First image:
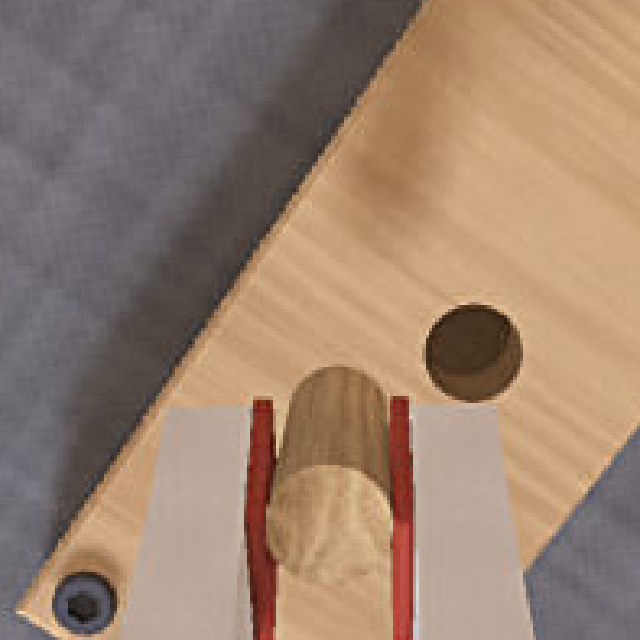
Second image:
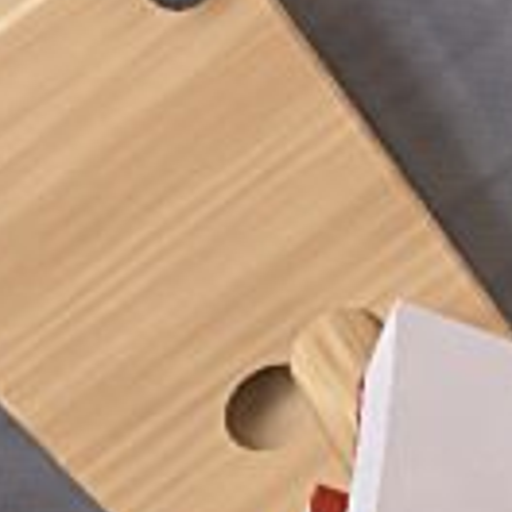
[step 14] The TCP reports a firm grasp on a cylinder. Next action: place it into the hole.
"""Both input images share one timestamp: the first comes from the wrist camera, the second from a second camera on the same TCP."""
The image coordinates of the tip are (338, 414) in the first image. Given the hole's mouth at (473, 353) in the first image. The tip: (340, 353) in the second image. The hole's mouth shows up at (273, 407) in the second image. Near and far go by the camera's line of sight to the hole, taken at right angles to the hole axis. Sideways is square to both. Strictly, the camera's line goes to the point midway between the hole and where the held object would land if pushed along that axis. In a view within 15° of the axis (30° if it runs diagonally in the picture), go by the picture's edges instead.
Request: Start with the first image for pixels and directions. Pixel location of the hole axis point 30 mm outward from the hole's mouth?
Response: (499, 420)

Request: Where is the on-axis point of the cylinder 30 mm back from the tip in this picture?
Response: (329, 518)

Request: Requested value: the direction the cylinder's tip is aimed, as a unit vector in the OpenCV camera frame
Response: [-0.01, -0.34, 0.94]

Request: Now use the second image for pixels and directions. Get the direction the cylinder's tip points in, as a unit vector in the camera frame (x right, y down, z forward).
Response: [-0.36, -0.32, 0.87]

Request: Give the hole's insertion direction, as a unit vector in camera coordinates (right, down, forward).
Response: [-0.39, -0.34, 0.86]

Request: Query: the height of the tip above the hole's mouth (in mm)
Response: 12.6 mm

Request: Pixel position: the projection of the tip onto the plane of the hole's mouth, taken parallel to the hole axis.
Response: (292, 282)

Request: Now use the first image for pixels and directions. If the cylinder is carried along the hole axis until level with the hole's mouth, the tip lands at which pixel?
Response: (340, 387)

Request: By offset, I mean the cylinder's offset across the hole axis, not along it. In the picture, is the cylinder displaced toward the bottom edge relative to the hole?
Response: Yes

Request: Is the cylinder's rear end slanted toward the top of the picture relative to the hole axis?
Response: No

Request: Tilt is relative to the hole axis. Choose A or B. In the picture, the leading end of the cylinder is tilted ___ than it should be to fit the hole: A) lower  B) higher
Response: B

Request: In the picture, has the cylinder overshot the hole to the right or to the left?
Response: It has overshot to the left.

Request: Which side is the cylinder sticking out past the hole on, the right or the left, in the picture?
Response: left

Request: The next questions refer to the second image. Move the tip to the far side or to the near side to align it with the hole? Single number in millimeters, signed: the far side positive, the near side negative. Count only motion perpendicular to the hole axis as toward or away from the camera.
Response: 11.2

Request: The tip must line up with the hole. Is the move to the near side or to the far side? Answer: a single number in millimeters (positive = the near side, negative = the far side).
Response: -11.2
